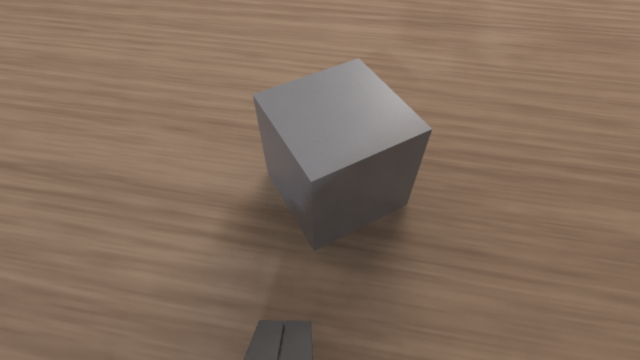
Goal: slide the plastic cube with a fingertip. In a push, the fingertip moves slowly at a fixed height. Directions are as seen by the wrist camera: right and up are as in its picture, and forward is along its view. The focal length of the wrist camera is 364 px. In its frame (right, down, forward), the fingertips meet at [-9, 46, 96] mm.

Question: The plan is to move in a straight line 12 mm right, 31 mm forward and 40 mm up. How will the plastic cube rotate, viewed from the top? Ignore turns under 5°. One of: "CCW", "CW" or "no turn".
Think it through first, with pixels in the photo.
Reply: The push goes from [285, 355] to [327, 197].
In the photo, it goes mostly up.
The center of mass is at [336, 154]. Projected to the push's height, it's at [335, 166].
The push's line passes through the center of mass.
Pushing up, through the center of mass, slides it with almost no turn.
Answer: no turn

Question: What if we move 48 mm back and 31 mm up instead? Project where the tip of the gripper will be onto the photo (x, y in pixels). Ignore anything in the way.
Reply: [250, 296]

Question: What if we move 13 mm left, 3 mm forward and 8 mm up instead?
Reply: [237, 320]
